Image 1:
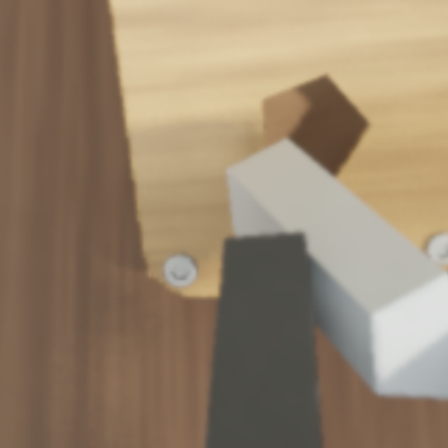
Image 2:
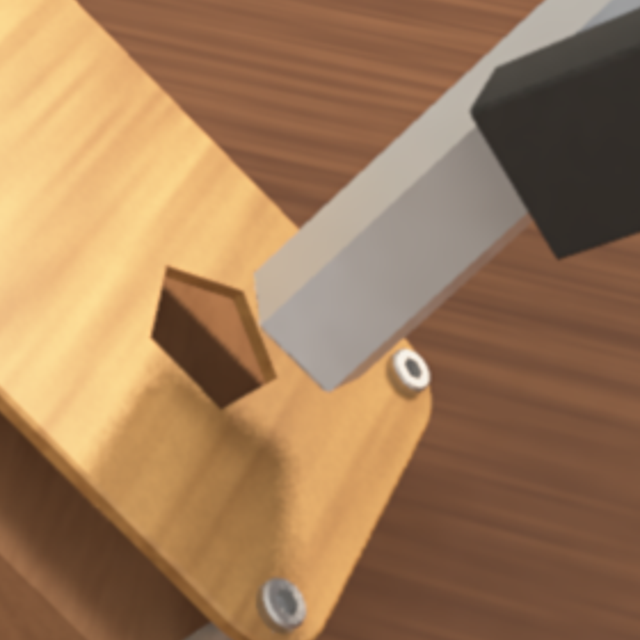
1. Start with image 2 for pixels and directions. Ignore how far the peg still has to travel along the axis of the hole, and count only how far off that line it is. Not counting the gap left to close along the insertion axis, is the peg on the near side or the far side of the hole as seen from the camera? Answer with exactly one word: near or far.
near
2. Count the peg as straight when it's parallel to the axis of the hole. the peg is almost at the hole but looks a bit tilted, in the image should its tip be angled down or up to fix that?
its tip should be angled up.
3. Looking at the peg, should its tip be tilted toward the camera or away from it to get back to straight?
away
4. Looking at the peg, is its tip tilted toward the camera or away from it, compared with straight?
toward
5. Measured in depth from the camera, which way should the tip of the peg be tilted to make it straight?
Away from the camera
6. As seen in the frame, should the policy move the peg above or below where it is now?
Above
